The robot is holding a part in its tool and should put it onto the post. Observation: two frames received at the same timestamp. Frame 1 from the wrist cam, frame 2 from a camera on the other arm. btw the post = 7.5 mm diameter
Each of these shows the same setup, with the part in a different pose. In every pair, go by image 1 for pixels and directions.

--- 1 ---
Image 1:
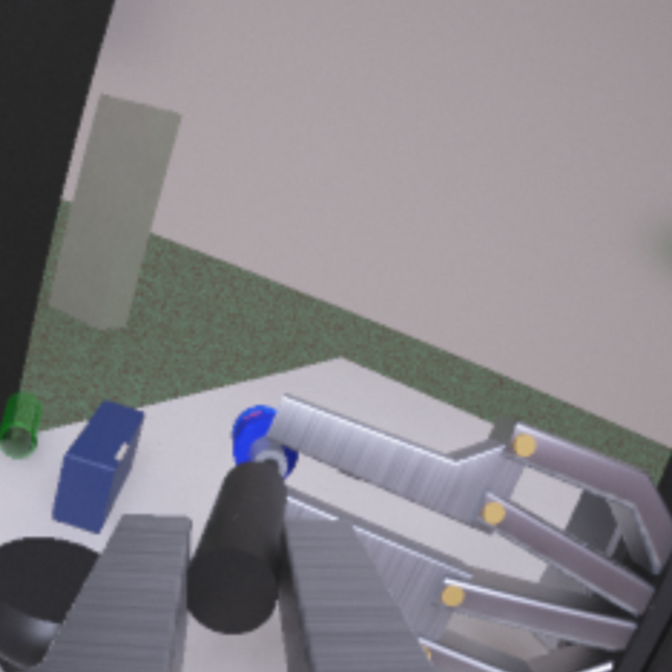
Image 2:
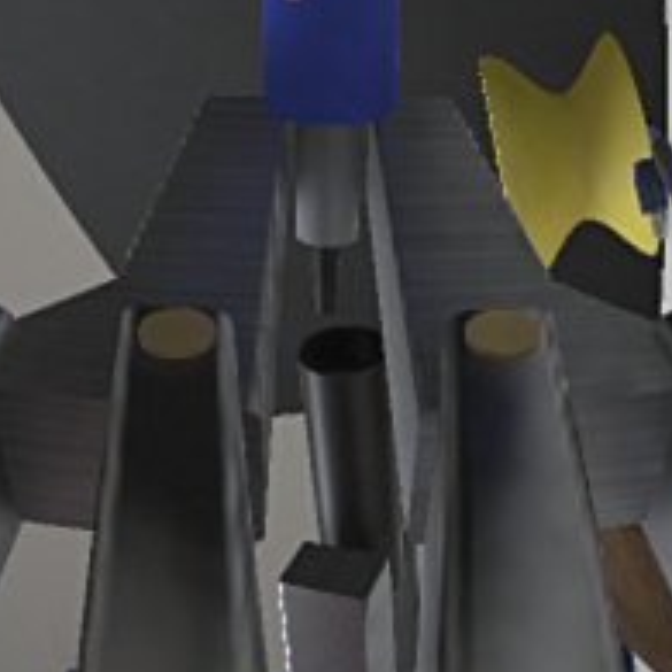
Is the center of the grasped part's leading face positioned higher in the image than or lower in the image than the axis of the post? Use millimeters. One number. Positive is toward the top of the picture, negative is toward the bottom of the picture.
-1.0
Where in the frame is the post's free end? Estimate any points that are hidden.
(273, 477)

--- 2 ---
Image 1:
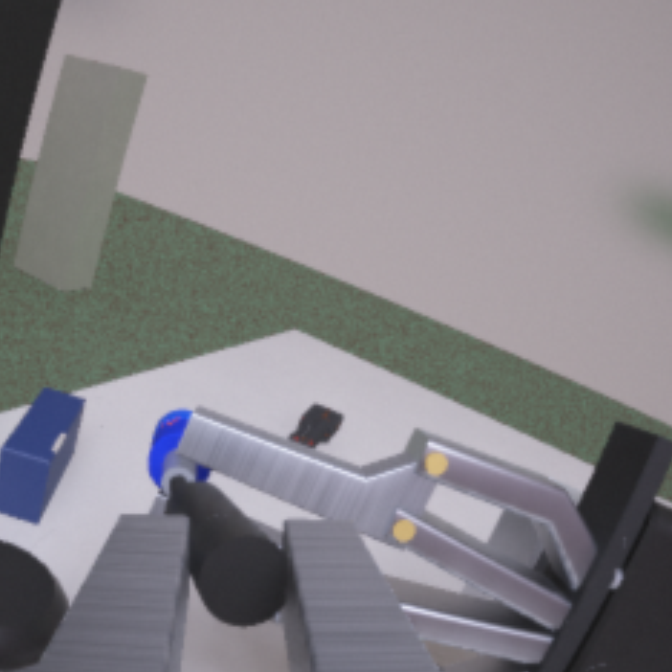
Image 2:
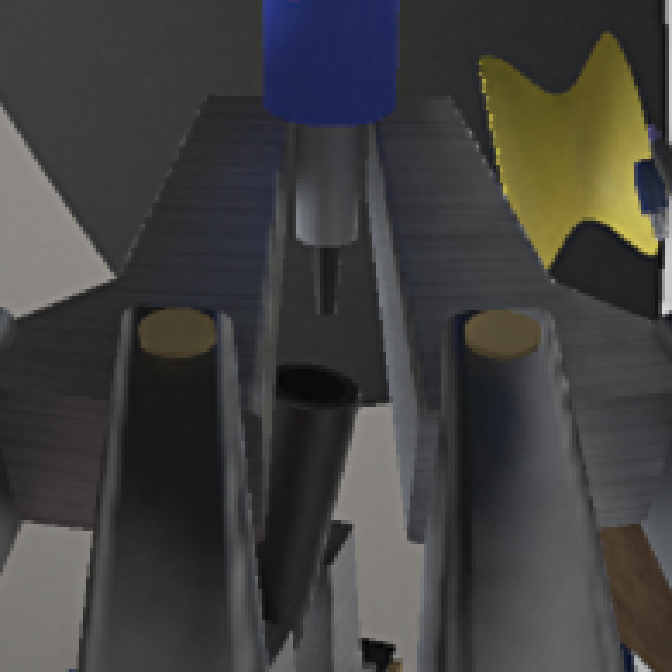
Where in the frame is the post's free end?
(177, 498)
